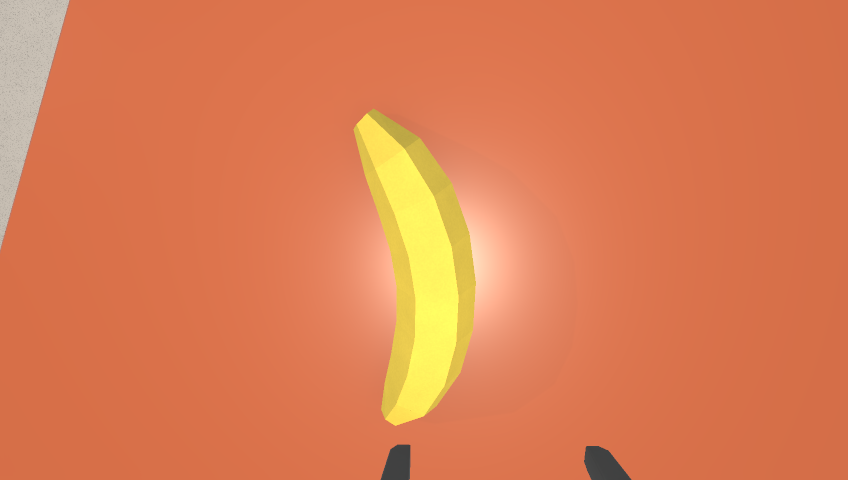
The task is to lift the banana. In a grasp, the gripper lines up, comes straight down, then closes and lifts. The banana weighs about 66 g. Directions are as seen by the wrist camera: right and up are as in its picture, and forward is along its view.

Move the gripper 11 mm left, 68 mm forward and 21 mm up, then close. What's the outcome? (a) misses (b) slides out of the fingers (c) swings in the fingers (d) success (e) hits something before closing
a

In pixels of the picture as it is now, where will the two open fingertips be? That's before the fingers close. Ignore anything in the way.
(386, 306) and (486, 307)

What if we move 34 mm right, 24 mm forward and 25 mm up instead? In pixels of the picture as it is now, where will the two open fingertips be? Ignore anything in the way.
(539, 314) and (678, 315)

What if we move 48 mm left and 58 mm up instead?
(182, 179) and (357, 180)
